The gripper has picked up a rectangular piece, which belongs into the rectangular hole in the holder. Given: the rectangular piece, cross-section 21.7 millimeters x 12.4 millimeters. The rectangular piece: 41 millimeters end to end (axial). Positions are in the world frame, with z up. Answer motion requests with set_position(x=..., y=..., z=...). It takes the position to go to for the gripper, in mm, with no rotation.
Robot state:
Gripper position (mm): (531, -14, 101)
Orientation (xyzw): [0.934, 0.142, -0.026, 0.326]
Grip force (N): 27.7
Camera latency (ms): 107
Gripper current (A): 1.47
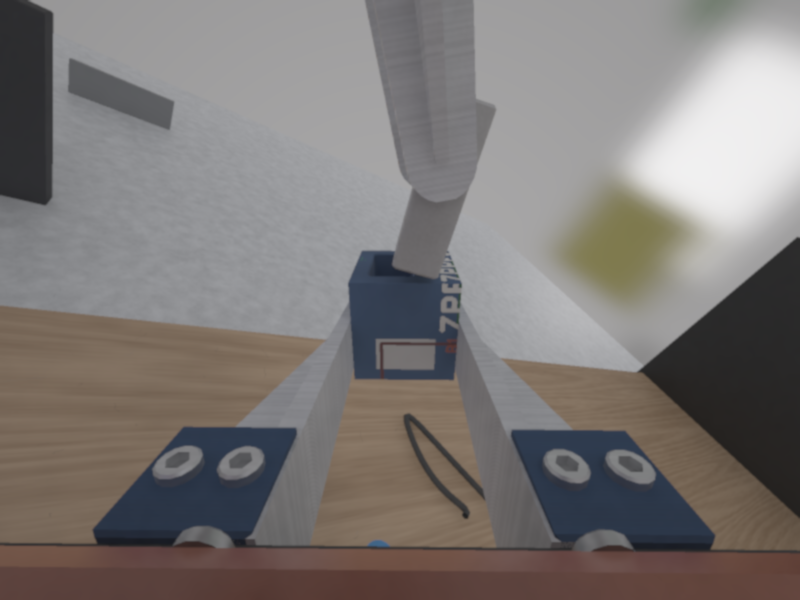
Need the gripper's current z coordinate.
101
